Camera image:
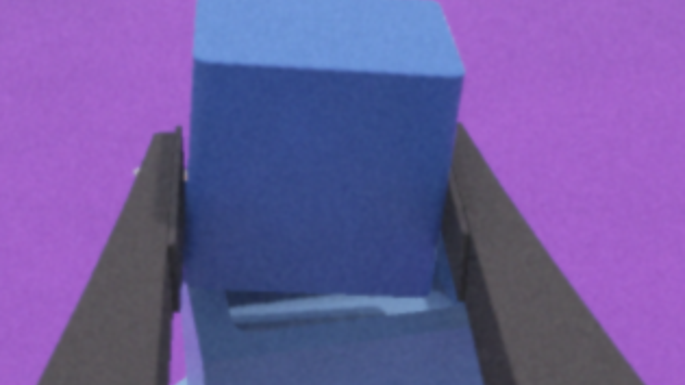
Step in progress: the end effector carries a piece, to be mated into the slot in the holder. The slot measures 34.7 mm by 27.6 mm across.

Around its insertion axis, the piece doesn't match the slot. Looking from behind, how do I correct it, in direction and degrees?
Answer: Counter-clockwise by 8.1°

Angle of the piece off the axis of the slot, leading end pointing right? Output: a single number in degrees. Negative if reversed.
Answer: -6.4

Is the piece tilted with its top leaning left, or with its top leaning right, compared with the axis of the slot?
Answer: right

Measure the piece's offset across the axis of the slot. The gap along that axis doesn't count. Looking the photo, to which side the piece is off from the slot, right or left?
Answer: Left

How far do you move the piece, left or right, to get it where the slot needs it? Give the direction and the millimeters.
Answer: 5.7 mm right

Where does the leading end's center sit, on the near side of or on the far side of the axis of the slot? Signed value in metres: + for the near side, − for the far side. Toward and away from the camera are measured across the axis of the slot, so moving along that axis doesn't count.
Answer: 0.0012

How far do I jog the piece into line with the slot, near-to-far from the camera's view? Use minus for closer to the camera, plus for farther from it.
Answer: +1.2 mm
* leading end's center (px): (303, 242)
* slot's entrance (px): (344, 262)
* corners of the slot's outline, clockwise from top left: (209, 227), (436, 200), (493, 301), (235, 335)
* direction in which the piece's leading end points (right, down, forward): [-0.08, 0.87, 0.48]
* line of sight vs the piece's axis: 58.8°
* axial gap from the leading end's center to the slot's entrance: 0.0041 m
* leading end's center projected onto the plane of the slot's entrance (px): (303, 267)
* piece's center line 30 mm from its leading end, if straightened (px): (297, 41)
